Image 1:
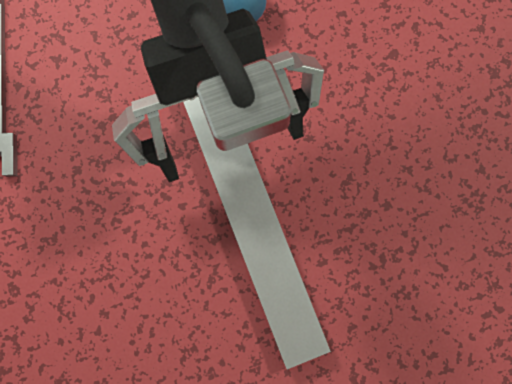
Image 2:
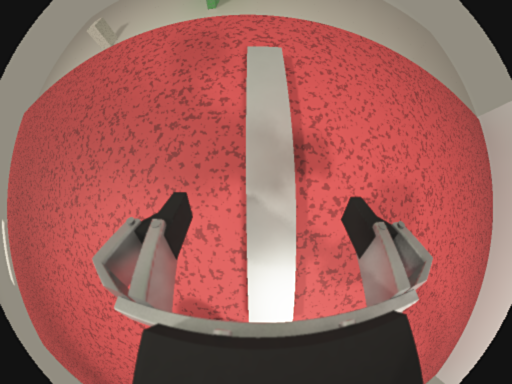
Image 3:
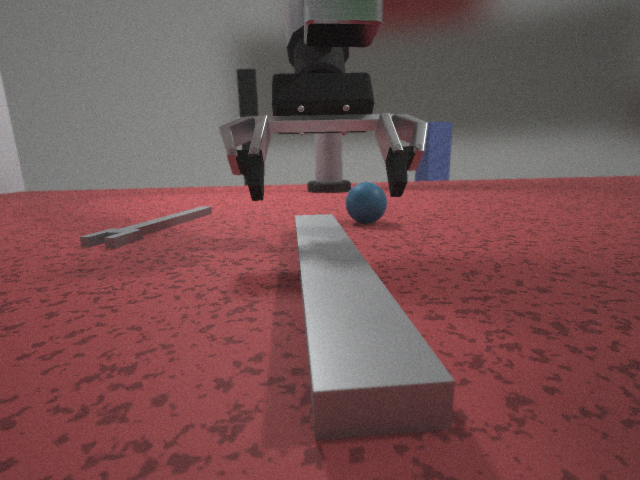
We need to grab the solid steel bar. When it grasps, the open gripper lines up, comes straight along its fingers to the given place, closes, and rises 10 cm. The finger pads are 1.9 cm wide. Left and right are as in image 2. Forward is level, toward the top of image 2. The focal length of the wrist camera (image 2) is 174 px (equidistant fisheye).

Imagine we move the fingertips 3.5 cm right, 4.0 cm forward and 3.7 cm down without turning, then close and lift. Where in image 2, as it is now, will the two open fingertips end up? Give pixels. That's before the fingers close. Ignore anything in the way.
(251, 155) and (354, 162)

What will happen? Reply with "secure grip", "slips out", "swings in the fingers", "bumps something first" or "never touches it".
bumps something first

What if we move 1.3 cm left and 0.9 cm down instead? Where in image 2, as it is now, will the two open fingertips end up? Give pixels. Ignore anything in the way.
(176, 205) and (320, 209)

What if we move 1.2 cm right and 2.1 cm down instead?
(218, 206) and (345, 208)

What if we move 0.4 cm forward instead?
(190, 198) and (345, 202)
